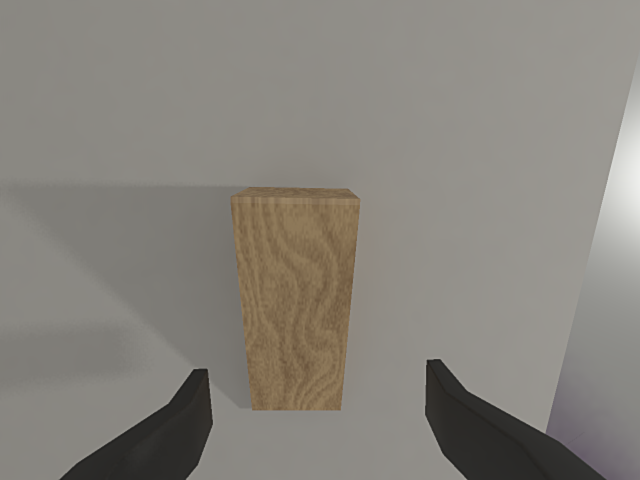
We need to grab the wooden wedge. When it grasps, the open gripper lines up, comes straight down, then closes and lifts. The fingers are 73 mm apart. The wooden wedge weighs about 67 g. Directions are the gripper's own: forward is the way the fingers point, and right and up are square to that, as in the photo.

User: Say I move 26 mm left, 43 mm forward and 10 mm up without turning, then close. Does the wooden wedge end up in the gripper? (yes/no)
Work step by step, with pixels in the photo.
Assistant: Open fingertips: [172, 321] and [339, 314]
Their height above the table: 12 mm
Way in: a finger hits the wooden wedge at [350, 304].
Answer: no

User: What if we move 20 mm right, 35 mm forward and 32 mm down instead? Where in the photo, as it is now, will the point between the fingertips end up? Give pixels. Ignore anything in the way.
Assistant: [363, 410]

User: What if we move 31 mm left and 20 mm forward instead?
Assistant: [237, 367]

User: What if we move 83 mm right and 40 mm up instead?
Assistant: [573, 271]
